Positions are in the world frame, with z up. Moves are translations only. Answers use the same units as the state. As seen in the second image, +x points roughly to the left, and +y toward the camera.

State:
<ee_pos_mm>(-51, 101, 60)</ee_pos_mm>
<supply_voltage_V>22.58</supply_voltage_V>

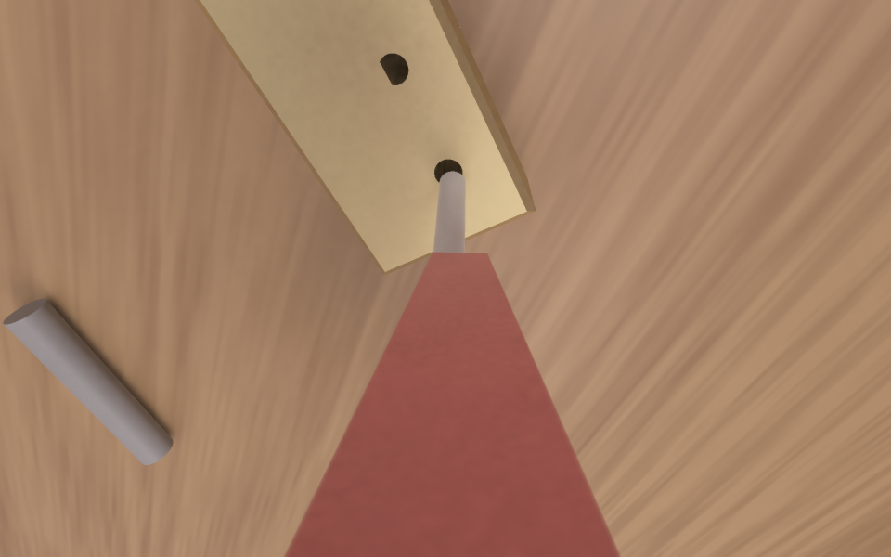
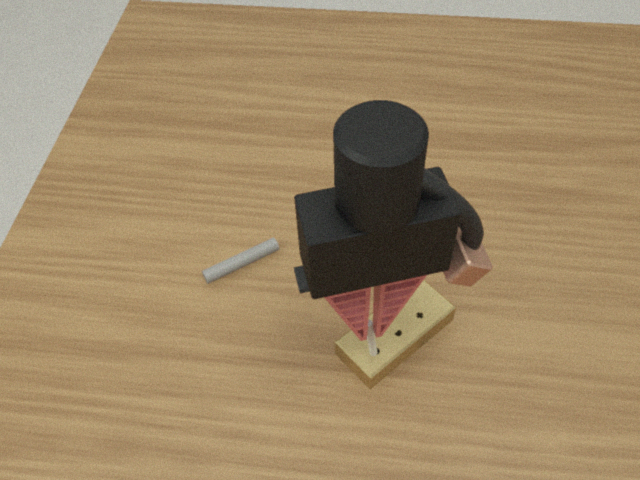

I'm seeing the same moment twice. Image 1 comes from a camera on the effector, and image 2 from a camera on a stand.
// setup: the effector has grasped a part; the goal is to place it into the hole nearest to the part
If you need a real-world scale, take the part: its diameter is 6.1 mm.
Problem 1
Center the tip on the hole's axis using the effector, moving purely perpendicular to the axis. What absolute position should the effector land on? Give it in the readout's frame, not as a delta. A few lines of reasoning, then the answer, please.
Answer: Now at (-51, 101, 60)
Move by (-2, -2, 0)
x: -51 - 2 = -53
y: 101 - 2 = 99
z: 60 + 0 = 60
Answer: (-53, 99, 60)
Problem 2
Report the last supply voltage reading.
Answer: 22.58 V
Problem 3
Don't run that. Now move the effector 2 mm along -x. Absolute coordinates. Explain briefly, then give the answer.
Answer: Now at (-51, 101, 60)
Move by (-2, 0, 0)
x: -51 - 2 = -53
y: 101 + 0 = 101
z: 60 + 0 = 60
Answer: (-53, 101, 60)
